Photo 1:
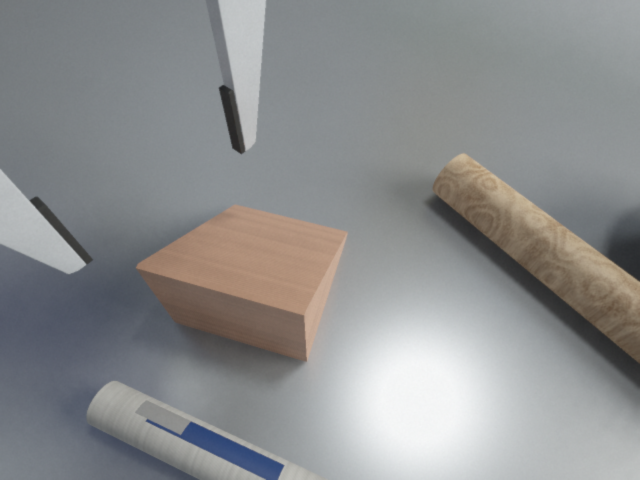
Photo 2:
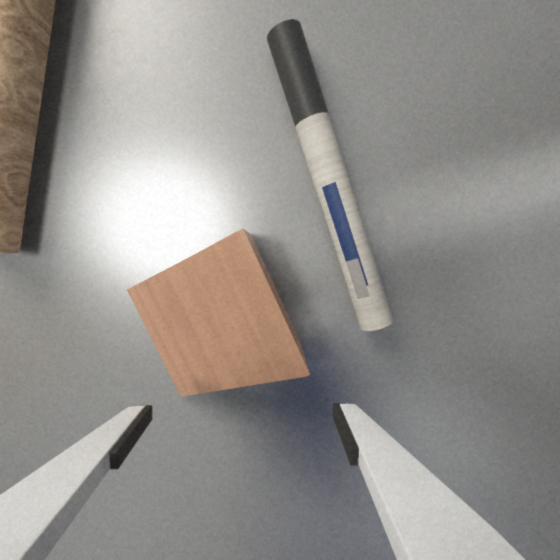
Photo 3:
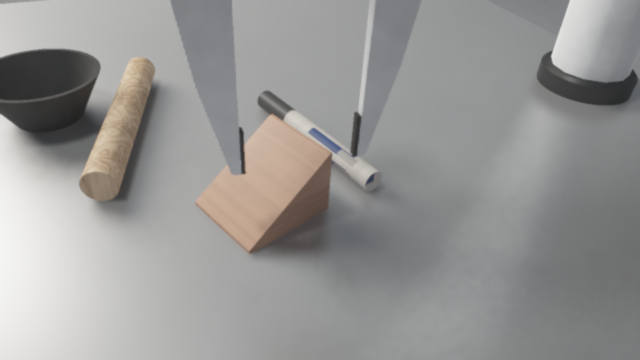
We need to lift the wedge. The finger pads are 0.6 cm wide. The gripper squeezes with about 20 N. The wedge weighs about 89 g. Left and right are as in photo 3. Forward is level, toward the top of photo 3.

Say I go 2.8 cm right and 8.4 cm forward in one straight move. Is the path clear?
Yes
